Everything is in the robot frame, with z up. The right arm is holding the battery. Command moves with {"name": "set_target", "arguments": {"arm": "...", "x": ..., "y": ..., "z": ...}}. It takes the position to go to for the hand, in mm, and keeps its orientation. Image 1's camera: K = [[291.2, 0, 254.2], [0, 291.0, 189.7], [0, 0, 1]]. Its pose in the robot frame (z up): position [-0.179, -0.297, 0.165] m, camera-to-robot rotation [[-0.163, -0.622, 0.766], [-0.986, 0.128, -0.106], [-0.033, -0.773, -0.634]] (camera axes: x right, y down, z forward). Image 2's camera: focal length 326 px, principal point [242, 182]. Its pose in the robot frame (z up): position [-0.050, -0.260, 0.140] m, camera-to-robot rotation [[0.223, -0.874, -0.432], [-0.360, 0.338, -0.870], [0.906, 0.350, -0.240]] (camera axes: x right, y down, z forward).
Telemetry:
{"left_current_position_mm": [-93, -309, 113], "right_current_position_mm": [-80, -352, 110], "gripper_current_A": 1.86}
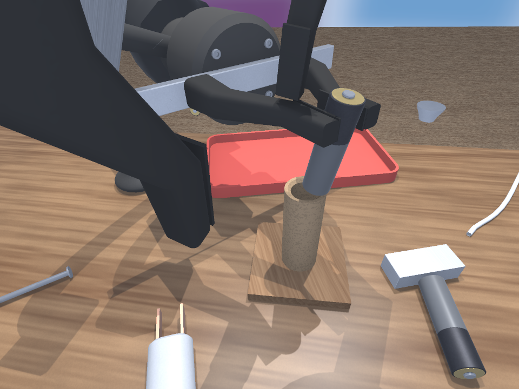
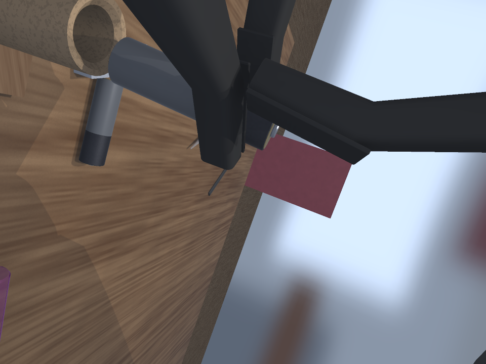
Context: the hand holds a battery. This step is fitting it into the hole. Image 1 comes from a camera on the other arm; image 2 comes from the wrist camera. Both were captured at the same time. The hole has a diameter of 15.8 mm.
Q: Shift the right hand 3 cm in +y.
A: {"name": "set_target", "arguments": {"arm": "right", "x": -80, "y": -322, "z": 110}}
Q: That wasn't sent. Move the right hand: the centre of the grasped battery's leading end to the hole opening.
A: {"name": "set_target", "arguments": {"arm": "right", "x": -74, "y": -349, "z": 104}}
